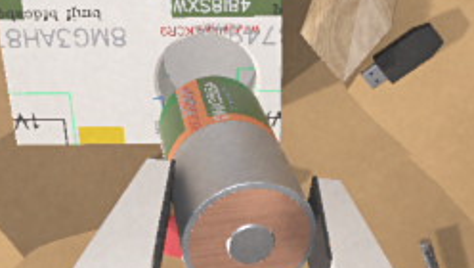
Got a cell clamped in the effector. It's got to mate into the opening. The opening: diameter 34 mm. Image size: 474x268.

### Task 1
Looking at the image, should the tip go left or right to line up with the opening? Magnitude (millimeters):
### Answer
left, 3 mm

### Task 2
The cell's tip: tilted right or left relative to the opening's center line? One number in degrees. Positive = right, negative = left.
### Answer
-11

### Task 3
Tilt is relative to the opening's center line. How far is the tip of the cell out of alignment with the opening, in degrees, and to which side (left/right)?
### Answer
11 degrees, left

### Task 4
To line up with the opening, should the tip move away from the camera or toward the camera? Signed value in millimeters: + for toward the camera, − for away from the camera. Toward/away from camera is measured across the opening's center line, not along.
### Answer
+4

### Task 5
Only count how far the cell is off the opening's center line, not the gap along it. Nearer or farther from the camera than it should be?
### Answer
farther
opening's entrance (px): x=207, y=82
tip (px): x=211, y=123
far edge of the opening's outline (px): x=202, y=126
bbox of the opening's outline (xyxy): [157, 34, 256, 126]
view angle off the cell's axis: 29 deg
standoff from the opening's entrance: 24 mm
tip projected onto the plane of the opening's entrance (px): x=214, y=93
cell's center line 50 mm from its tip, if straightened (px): x=202, y=211
